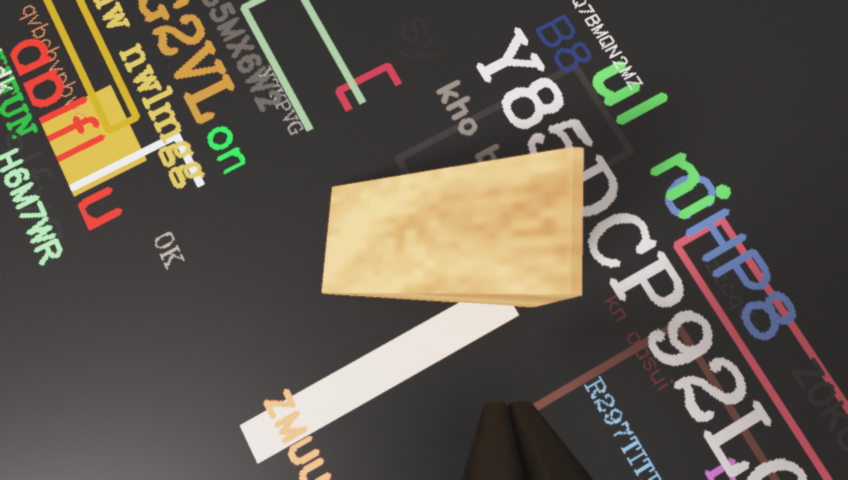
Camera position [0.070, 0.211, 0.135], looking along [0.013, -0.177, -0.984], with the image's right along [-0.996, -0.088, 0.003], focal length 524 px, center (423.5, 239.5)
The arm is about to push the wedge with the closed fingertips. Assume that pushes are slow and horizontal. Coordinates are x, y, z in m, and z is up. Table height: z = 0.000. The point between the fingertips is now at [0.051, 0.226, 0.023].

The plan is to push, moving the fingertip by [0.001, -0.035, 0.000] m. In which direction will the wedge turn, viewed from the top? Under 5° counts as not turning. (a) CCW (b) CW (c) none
a
